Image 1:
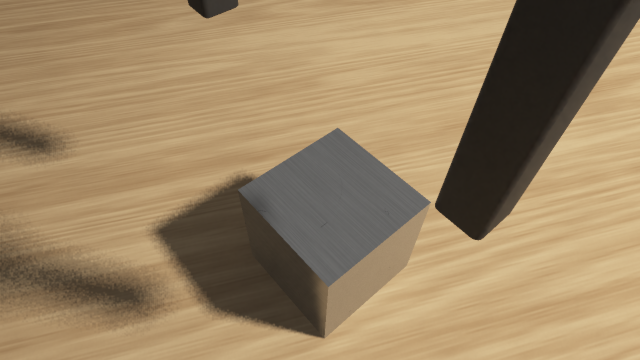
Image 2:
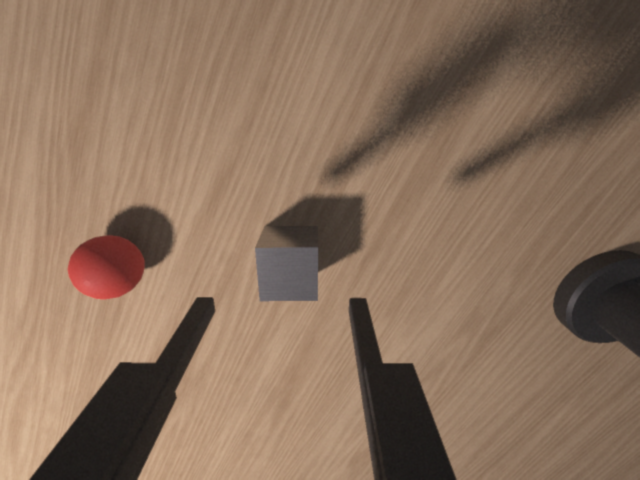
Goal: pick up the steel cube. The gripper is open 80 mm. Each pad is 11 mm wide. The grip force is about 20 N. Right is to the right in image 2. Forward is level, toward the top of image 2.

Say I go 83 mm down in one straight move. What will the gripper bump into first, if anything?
Nothing
